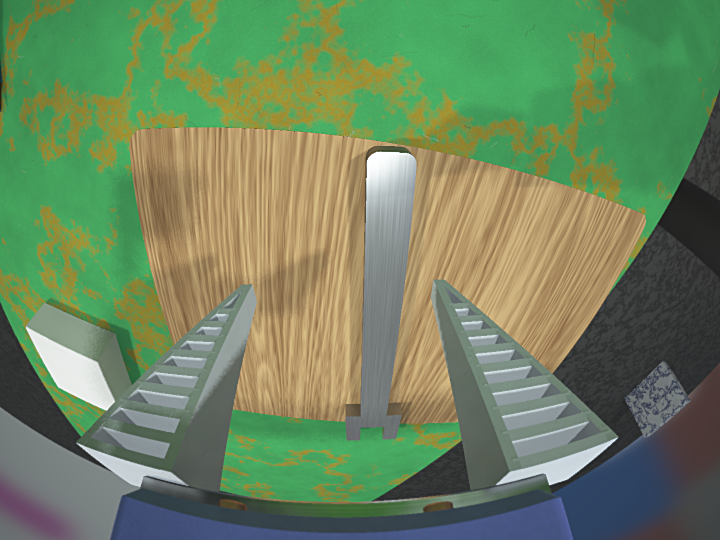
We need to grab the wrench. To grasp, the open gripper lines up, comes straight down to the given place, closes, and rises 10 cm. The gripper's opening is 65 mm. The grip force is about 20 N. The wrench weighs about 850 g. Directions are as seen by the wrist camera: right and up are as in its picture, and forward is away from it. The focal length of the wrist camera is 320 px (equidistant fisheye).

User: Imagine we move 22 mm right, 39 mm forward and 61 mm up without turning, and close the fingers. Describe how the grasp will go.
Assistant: It swings in the fingers, since they grip too far from its center of mass.

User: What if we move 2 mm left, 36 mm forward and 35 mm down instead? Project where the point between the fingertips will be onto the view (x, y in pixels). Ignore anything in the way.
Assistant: [342, 357]

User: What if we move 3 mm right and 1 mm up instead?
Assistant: [349, 290]
